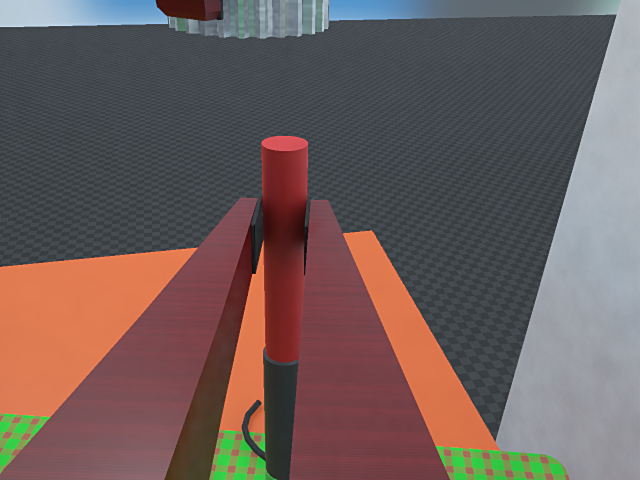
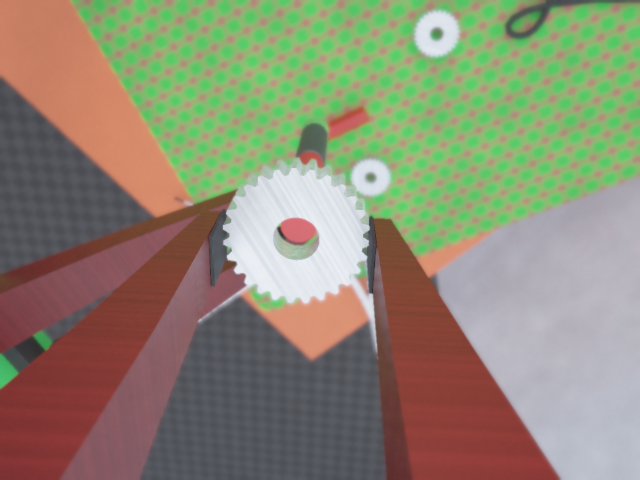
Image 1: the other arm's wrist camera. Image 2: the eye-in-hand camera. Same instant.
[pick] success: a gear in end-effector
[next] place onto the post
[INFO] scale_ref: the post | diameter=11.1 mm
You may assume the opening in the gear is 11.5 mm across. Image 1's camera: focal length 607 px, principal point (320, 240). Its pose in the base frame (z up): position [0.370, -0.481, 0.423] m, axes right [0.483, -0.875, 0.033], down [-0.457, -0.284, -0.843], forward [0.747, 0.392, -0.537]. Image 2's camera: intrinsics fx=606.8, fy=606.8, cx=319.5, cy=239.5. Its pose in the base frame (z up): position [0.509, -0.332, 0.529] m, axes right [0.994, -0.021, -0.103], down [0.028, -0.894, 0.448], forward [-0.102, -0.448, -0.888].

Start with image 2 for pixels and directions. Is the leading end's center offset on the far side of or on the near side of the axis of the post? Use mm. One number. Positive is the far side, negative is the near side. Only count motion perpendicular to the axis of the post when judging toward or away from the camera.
-10.9

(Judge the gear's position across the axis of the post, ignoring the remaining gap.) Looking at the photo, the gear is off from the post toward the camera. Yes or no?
Yes

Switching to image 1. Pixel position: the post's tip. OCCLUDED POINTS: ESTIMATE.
(284, 143)

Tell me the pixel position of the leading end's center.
(249, 24)

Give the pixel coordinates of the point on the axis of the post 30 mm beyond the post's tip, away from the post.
(284, 8)

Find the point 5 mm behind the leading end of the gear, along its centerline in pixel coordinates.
(248, 1)

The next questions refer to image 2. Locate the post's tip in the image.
(298, 225)

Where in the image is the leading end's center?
(298, 225)

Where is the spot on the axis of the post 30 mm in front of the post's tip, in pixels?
(290, 270)

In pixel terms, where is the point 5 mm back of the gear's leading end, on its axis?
(297, 233)

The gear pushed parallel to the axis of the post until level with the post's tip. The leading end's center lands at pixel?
(304, 192)

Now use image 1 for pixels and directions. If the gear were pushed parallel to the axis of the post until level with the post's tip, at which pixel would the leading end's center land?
(252, 133)

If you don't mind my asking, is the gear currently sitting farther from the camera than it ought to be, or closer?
farther

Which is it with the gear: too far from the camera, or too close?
Too far from the camera, 7.6 mm.
